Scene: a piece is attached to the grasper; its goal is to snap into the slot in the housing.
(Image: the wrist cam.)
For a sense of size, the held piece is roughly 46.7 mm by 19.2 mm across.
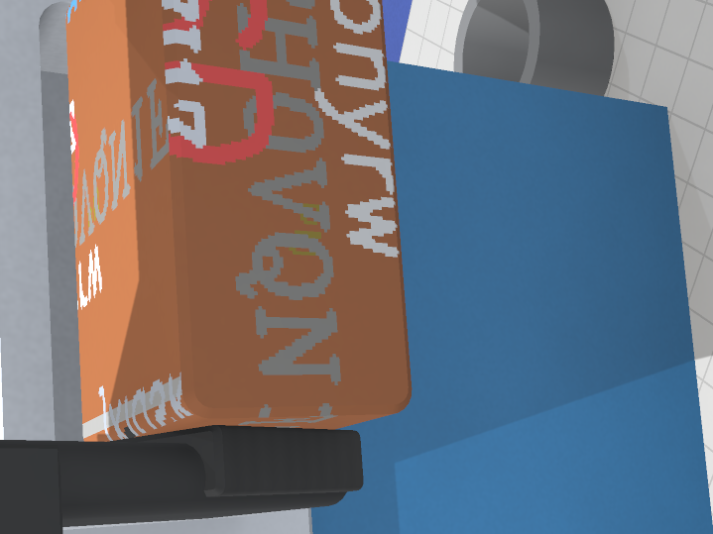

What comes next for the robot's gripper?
It's lined up and straight, so guide it straight in.
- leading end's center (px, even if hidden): (169, 230)
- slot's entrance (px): (155, 235)
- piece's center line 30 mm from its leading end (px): (277, 136)
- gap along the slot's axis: 2.3 mm
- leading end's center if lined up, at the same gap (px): (161, 229)
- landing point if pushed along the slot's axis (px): (162, 235)
